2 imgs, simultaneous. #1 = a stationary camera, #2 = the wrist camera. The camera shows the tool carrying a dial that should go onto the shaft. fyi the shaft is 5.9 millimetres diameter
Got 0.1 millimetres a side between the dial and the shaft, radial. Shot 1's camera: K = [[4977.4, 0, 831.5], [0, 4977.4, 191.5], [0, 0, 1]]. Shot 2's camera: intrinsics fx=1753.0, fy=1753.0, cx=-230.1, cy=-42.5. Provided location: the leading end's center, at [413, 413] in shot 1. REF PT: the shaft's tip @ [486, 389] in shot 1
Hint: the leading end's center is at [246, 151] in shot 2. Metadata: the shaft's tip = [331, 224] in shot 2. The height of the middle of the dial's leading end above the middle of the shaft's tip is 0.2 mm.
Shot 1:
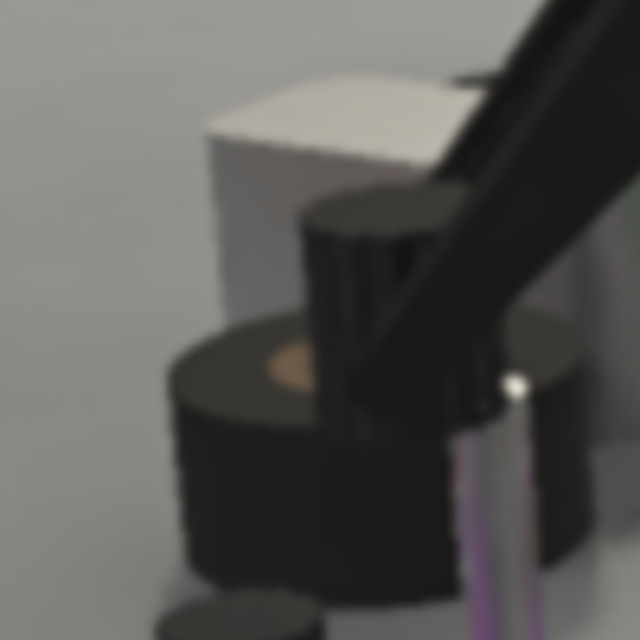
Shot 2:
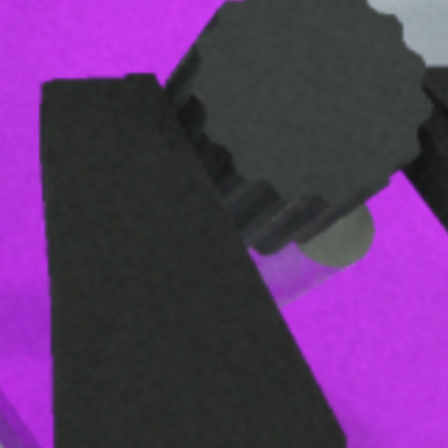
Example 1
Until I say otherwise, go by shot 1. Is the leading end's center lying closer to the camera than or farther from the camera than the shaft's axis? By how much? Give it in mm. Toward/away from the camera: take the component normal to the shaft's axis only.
5.0 mm closer
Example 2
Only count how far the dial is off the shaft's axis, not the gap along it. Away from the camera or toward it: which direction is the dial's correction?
Away from the camera.
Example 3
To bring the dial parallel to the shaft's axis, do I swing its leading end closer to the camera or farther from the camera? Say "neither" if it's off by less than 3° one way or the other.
neither
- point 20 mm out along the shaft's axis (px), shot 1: [466, 135]
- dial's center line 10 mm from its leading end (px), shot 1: [402, 286]
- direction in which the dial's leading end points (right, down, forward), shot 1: [0.06, 0.96, 0.28]
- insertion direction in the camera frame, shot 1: [0.06, 0.96, 0.28]
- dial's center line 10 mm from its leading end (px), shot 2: [284, 113]
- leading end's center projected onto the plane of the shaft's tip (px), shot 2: [245, 152]
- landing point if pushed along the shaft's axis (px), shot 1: [413, 415]
